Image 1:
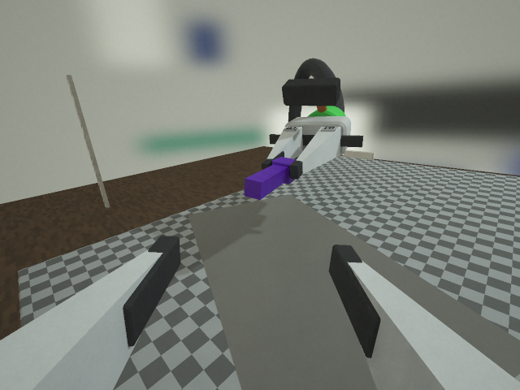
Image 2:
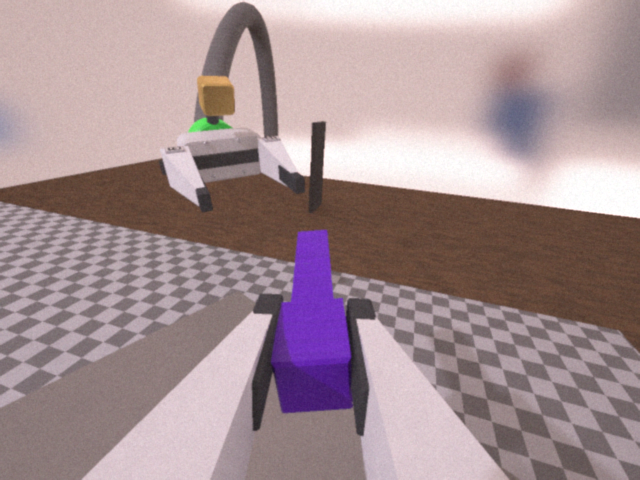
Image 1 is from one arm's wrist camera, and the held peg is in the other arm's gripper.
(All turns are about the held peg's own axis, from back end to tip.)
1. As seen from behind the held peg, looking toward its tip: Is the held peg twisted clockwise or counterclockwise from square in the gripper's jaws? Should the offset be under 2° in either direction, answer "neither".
counterclockwise

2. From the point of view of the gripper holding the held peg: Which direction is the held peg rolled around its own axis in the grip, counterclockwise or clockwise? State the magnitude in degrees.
7.1° counterclockwise

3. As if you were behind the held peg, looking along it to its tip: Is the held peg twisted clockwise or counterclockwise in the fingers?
counterclockwise

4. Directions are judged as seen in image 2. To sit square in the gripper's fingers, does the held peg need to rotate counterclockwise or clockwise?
clockwise

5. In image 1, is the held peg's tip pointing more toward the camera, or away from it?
toward
